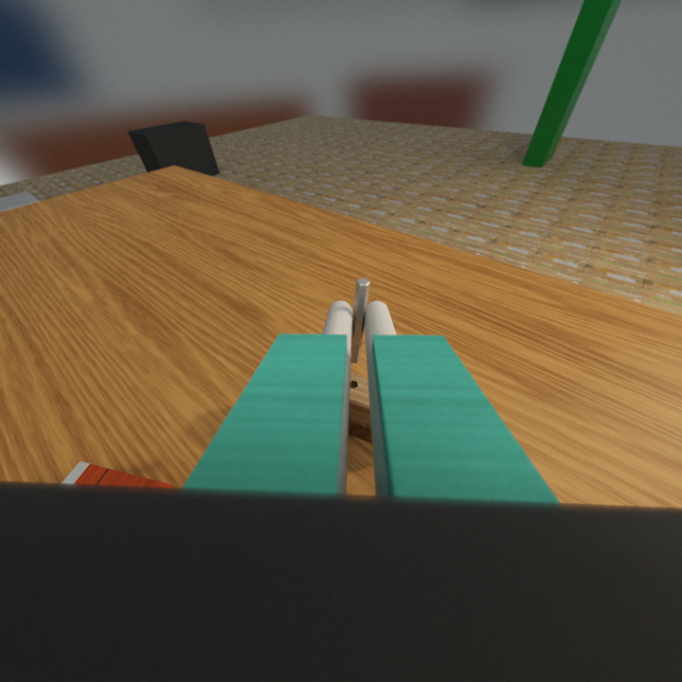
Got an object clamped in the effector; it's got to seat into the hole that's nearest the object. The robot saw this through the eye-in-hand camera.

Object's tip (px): (354, 360)
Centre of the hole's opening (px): (353, 384)
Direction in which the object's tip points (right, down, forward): [-0.04, 0.71, 0.71]
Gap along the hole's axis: 22 mm
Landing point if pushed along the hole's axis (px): (354, 384)
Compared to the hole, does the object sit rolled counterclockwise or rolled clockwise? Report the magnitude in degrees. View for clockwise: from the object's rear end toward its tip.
Hard to tell from this view: somewhere between 13 deg counterclockwise and 42 deg counterclockwise. I'd look again from closer, or from another side.
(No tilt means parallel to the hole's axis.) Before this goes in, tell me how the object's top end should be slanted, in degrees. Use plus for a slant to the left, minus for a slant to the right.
+5°
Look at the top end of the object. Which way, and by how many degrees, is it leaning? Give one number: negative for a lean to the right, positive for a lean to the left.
-5°
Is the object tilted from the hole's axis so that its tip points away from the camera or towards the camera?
Towards
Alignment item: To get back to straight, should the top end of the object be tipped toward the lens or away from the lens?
The top end should be tipped 2° toward the lens.
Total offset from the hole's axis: 1 mm
